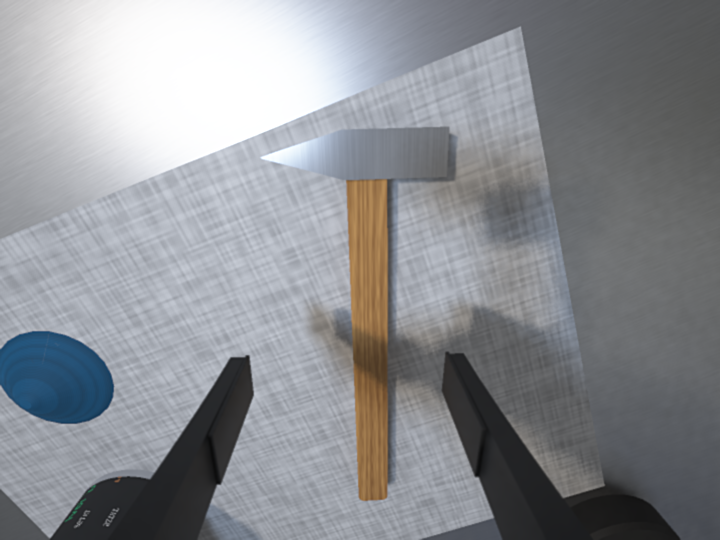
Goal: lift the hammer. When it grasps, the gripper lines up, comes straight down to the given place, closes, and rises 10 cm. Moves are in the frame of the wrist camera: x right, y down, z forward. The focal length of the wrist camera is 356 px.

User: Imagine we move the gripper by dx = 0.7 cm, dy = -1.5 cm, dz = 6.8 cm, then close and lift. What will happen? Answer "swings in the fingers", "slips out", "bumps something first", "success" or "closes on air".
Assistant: success

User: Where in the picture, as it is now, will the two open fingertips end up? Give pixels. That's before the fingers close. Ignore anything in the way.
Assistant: [304, 308] and [427, 307]

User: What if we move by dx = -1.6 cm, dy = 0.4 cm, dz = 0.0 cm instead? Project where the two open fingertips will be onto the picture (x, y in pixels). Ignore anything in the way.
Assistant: [204, 386] and [396, 382]

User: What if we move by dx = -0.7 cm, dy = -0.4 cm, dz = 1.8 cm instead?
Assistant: [247, 352] and [414, 349]
